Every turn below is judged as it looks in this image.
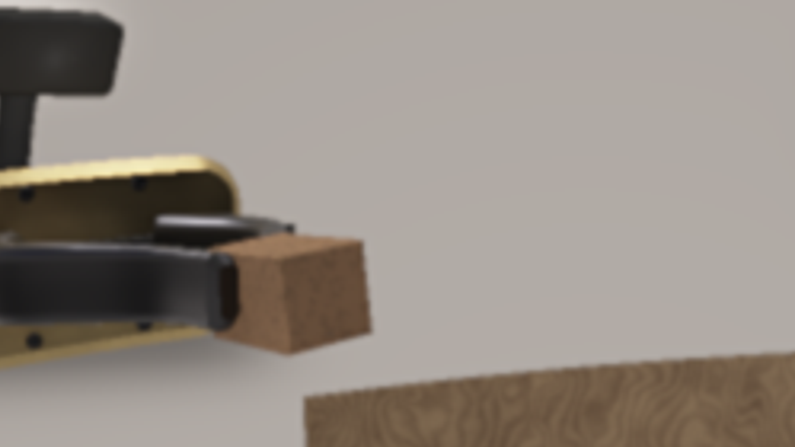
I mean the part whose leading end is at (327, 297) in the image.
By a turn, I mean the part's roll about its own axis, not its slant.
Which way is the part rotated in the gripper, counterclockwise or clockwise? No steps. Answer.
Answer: Counterclockwise
